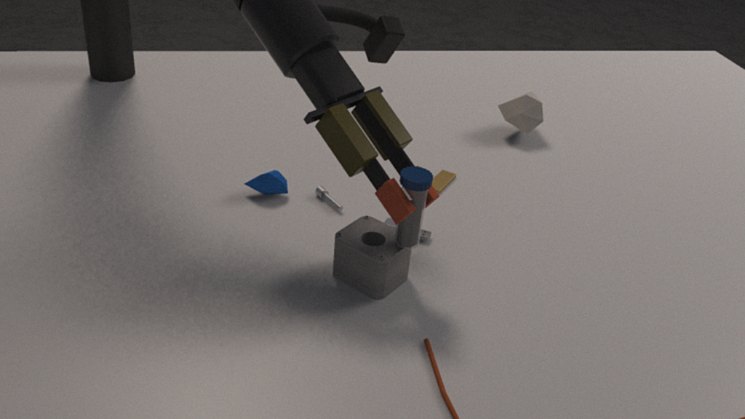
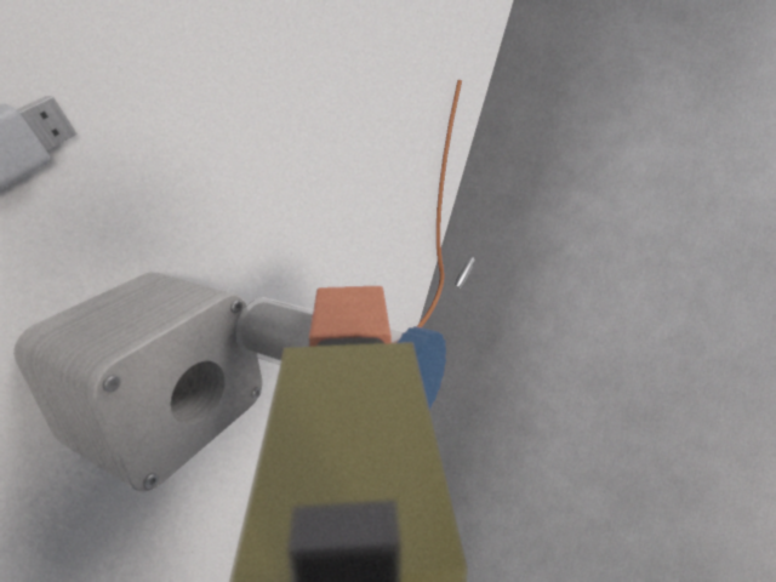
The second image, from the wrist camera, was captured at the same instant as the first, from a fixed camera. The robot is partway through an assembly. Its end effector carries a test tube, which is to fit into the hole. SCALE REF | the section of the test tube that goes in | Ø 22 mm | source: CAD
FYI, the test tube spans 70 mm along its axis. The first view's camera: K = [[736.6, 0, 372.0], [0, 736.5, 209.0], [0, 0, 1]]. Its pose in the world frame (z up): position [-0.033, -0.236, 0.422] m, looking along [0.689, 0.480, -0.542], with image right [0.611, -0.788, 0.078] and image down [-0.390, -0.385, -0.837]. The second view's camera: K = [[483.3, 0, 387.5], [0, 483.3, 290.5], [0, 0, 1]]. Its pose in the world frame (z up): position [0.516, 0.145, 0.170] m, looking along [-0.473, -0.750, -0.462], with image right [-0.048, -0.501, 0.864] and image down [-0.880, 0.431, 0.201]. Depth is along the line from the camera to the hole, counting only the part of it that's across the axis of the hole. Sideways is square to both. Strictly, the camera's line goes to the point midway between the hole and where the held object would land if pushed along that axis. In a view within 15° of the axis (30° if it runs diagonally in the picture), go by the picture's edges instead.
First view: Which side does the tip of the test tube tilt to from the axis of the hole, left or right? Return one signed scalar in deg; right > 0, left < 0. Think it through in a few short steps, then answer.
Tip at (406,242)
50 mm back along its center line: (413,194)
If it were straight, that would be at (412,194)
The difference has a component of 1.3 px right
At about 1.18 px/mm, that's 1.3 / 1.18 = 1.1 mm
Its back end leans asin(1.1 / 50) = 1° that way, so its tip points left
Answer: -1
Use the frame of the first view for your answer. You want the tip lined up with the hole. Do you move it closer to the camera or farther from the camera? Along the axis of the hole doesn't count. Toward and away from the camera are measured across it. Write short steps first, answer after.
The first view: tip at (406,242), hole at (373,238)
The second view: tip at (256,325), hole at (199,392)
Let g be the gap along the axis, d the offset away from the first view's camera, and s the offset to the right in the first view
s ≈ 29.6 mm
In the first view it looks -0.3 mm out along the axis: 0.82 g + 0.57 d - 0.02 s = -0.3
In the second view it looks 6.6 mm out along the axis: 0.72 g - 0.69 d + 0.04 s = 6.6
Solving: g = 3.4 mm, d = -4.3 mm
Answer: farther
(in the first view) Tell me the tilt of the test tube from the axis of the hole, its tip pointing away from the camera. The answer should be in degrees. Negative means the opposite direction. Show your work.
Tip at (406,242)
50 mm back along its center line: (413,194)
If it were straight, that would be at (412,194)
The difference has a component of 0.2 px closer to the camera
At about 0.62 px/mm, that's 0.2 / 0.62 = 0.3 mm
Its back end leans asin(0.3 / 50) = 0° that way
Answer: 0
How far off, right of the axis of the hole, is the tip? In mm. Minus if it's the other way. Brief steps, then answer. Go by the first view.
Tip at (406,242), hole at (373,238)
Gap along the axis ≈ 3.3 mm
Pushed straight in, it lands at (406,245)
Its miss has a component of 33.3 px right
Scale that way ≈ 1.13 px/mm
Offset = 33.3 / 1.13 = 29.5 mm
Answer: 29.5
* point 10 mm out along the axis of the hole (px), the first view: (374,229)
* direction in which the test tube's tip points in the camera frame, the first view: [-0.10, 0.83, 0.55]
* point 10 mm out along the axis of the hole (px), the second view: (219,401)
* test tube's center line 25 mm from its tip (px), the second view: (310,341)
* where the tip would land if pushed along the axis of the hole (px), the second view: (249,323)
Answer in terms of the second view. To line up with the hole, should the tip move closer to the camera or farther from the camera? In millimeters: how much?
9.2 mm closer
